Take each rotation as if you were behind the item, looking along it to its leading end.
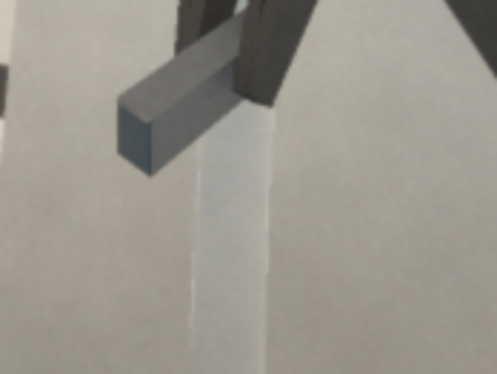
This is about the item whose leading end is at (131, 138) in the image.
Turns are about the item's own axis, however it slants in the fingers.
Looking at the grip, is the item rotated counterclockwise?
yes
